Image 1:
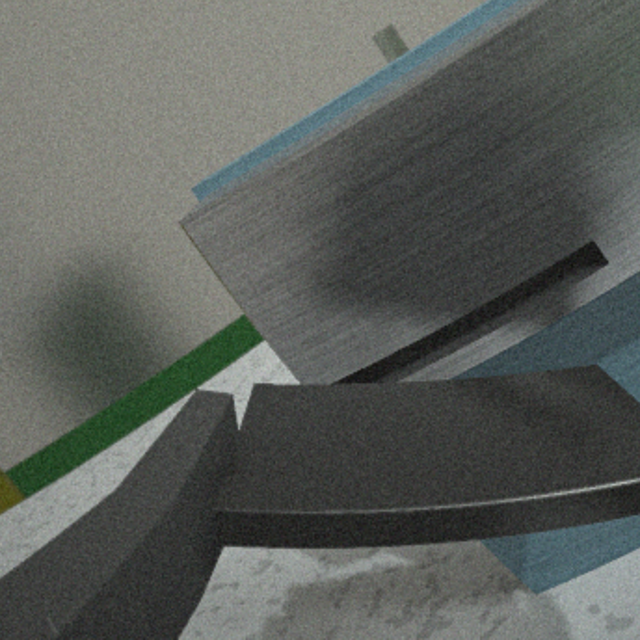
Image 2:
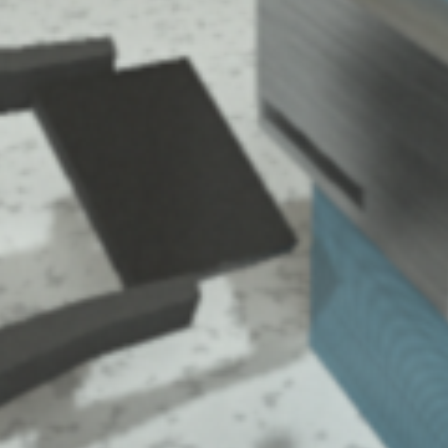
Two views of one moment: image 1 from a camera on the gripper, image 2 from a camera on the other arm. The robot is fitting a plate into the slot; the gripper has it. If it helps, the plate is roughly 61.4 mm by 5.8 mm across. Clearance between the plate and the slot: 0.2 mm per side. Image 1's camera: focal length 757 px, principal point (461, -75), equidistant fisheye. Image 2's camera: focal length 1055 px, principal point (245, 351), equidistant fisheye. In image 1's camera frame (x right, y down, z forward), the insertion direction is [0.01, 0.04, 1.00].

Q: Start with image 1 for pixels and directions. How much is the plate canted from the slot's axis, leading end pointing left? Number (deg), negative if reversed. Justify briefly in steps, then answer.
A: Leading end at (429, 394)
30 mm back along its center line: (454, 466)
If it were straight, that would be at (419, 500)
The difference has a component of 33.2 px right
At about 7.12 px/mm, that's 33.2 / 7.12 = 4.7 mm
Its back end leans asin(4.7 / 30) = 9° that way, so its leading end points left
=> 9
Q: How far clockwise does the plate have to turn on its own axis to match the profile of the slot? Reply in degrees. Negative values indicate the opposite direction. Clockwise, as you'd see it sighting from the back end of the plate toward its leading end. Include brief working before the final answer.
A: Across its leading end, its midline runs from (255, 397) to (596, 377)
Matched to the slot, that would run from (288, 477) to (570, 298)
So it's rolled about 32° clockwise
=> -32
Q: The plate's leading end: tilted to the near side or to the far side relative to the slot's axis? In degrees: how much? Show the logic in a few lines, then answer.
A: If it were straight, the plate would be seen about 34° from end-on
It's seen about 22° from end-on
Its back end leans 34 - 22 = 12° to the near side, so its leading end points to the far side
=> 12° to the far side
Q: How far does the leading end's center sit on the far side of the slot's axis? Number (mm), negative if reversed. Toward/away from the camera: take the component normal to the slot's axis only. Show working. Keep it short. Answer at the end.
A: Image 1: leading end at (429, 394), slot at (464, 331)
Image 2: leading end at (238, 150), slot at (308, 149)
Let g be the gap along the axis, d the offset away from image 1's camera, and s the offset to the right in image 1
s ≈ -5.7 mm
In image 1 it looks 12.1 mm out along the axis: 0.48 g + 0.88 d + 0.03 s = 12.1
In image 2 it looks 18.1 mm out along the axis: 0.92 g + 0.35 d - 0.17 s = 18.1
Solving: g = 16.8 mm, d = 4.8 mm
=> 4.8
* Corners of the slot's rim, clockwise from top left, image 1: (328, 384), (593, 239), (609, 263), (345, 406)
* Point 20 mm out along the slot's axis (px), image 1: (463, 384)
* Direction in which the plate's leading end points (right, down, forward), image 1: [-0.15, 0.24, 0.96]
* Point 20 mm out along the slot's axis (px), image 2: (236, 162)
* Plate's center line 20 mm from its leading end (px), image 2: (173, 166)
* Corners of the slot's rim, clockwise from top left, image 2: (262, 95), (364, 190), (363, 213), (262, 115)
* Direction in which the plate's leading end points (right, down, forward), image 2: [0.80, -0.30, 0.52]
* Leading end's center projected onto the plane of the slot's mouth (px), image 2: (296, 139)
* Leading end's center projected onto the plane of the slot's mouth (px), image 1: (434, 350)
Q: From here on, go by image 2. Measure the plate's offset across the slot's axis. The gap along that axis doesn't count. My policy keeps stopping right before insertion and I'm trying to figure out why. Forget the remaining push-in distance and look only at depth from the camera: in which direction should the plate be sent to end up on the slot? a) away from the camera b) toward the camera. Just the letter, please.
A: b
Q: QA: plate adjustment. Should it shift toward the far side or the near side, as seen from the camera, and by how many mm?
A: Near side, 6.9 mm
